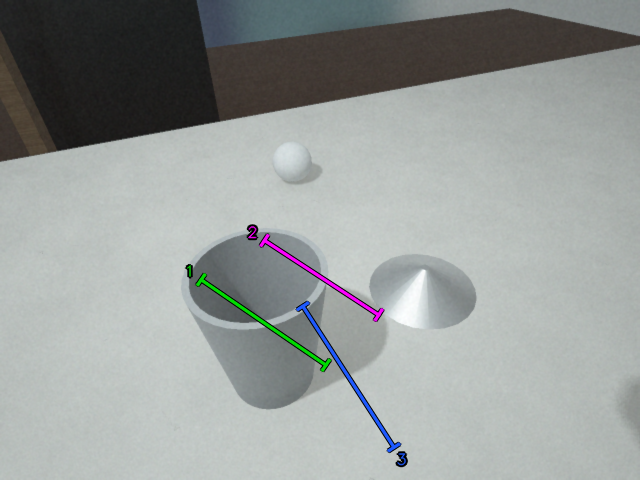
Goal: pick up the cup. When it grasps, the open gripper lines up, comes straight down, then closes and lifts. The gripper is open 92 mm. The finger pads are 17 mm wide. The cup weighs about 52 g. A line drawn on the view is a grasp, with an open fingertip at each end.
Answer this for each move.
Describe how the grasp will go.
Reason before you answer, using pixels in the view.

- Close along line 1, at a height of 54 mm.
Open fingertips: [201, 279] and [325, 365]
Way in: clear.
The fingers overlap it by 28 mm from their tips.
Width at the pads: 69 mm
Once gripped, the pads press on it head-on.
Weight: about 52 g
Center of mass: [266, 329], 5 mm horizontally from the middle of where it's gripped
The pads can hold that.
Answer: It's held firmly, and lifts cleanly.
